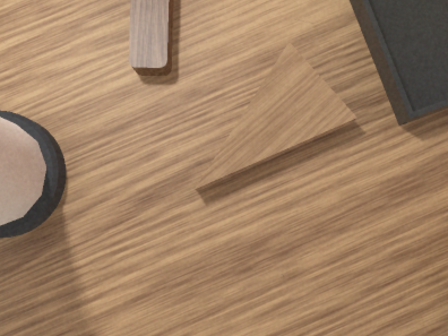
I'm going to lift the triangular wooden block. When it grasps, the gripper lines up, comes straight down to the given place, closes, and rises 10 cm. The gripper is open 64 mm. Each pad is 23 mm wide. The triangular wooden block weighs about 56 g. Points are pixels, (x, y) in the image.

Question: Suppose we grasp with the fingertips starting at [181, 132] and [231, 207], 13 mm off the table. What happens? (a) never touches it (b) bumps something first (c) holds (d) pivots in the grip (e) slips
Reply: c
